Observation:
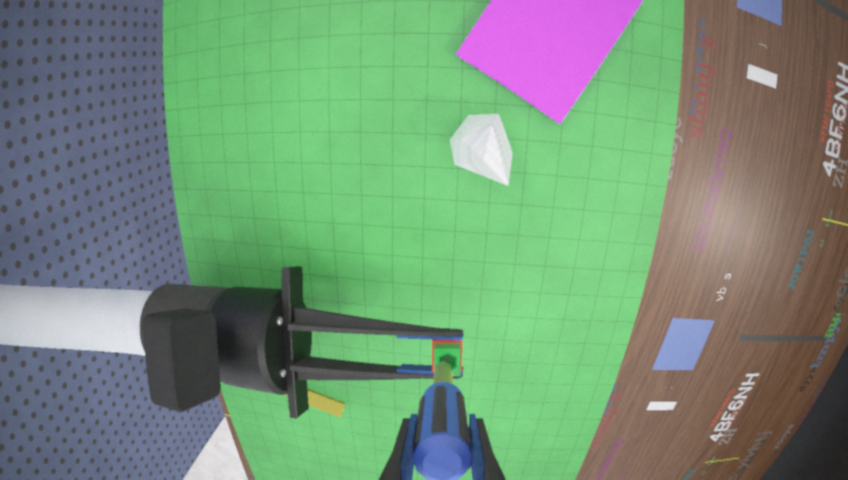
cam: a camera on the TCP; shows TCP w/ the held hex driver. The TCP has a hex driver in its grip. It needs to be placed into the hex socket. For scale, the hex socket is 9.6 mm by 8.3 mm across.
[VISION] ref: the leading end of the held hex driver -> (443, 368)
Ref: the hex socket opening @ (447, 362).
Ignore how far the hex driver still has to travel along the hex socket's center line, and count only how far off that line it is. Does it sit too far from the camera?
Yes.

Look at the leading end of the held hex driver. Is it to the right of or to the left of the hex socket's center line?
Left

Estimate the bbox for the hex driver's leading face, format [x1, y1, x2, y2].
[436, 362, 449, 375]

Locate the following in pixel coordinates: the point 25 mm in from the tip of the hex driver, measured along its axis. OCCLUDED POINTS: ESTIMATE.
(443, 384)

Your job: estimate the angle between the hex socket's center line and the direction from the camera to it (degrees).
16

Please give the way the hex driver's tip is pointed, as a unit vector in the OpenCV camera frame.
[0.04, 0.02, 1.00]

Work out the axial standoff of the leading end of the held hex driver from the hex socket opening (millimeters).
8.9

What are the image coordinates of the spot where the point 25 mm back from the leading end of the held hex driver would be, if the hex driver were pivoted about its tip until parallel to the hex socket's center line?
(443, 384)

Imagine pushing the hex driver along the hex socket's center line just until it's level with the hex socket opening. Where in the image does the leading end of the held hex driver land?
(443, 364)
